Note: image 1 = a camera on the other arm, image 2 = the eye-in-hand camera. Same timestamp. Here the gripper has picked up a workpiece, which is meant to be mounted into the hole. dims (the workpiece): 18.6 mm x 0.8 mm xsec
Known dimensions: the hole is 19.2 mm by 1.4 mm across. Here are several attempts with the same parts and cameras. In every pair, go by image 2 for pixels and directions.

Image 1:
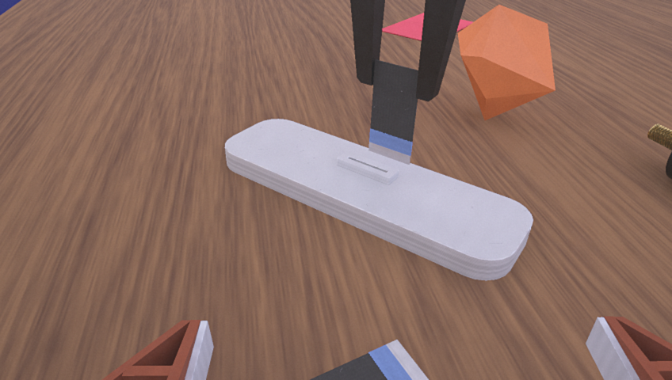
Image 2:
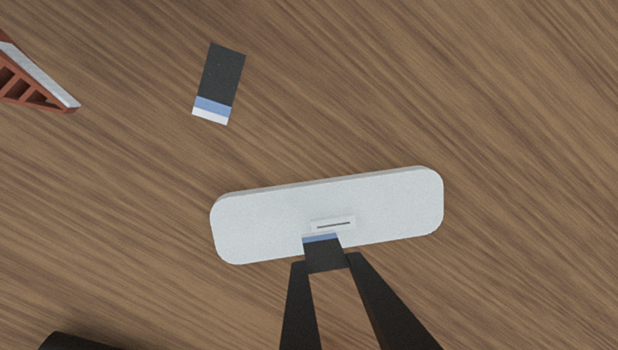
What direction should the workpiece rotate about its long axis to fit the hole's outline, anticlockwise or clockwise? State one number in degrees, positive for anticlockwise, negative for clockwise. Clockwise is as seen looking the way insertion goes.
0
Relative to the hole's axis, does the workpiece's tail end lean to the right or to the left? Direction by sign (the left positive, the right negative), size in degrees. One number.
0
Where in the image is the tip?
(317, 232)
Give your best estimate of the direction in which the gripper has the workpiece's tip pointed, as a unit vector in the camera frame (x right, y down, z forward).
[-0.10, -0.26, 0.96]
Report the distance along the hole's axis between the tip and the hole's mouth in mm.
7 mm

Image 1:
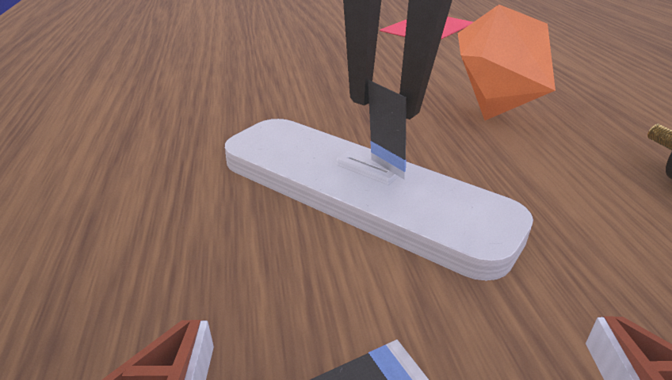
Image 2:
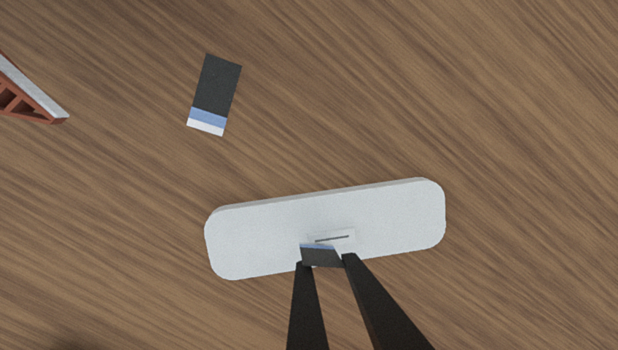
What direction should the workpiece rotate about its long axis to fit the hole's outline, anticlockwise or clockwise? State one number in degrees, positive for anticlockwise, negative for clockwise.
13
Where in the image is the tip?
(315, 243)
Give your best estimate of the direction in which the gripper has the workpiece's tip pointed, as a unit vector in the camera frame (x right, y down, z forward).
[-0.08, -0.04, 1.00]
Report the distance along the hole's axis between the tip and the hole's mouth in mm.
1 mm
